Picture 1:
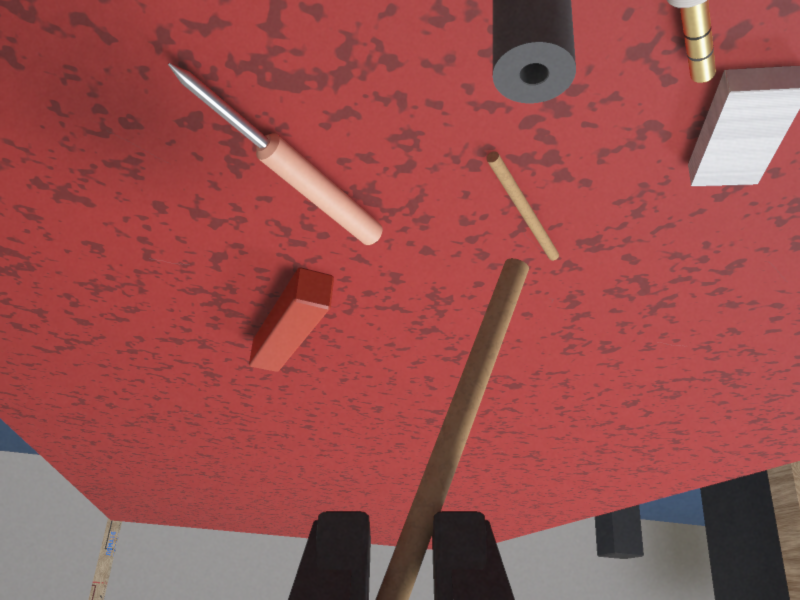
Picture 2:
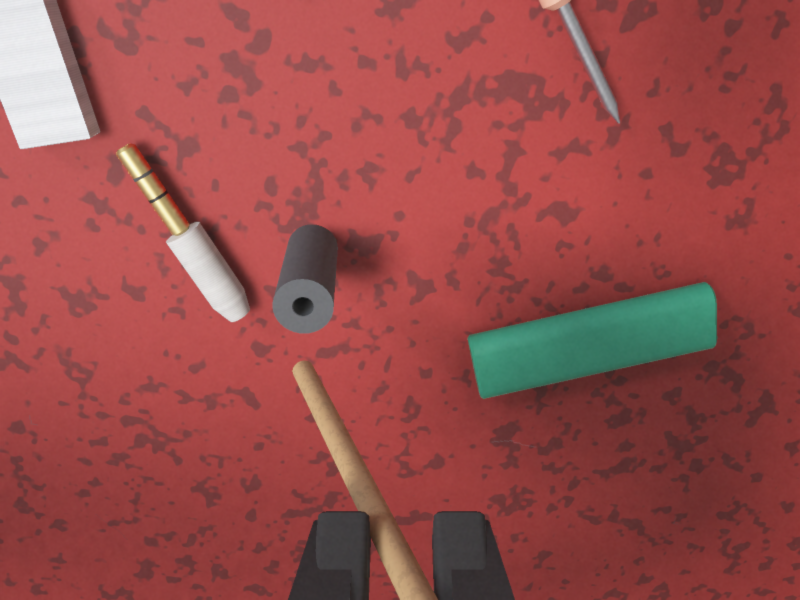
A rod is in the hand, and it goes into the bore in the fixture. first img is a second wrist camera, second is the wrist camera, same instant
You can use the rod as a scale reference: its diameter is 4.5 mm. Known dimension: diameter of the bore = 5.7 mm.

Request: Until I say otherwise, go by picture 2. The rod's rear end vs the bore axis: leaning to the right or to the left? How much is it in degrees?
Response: Right, 18°

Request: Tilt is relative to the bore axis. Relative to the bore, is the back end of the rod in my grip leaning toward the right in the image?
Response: Yes

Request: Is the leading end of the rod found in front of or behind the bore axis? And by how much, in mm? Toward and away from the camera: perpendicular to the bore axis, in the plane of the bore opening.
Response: In front, 6 mm

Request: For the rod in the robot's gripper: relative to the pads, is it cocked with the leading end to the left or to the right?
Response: Left
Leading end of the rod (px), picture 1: (516, 265)
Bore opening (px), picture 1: (533, 74)
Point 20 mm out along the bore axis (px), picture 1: (536, 153)
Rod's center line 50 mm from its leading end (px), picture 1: (416, 533)
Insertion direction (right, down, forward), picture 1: [0.06, -0.90, 0.44]
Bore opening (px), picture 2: (303, 306)
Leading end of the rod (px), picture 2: (303, 369)
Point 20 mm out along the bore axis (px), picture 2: (297, 343)
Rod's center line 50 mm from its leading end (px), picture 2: (386, 534)
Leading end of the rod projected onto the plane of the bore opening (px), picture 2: (314, 288)
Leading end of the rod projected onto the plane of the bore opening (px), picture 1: (513, 92)

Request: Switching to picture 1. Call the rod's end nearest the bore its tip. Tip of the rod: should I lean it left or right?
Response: Left.

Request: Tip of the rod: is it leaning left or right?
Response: Right.
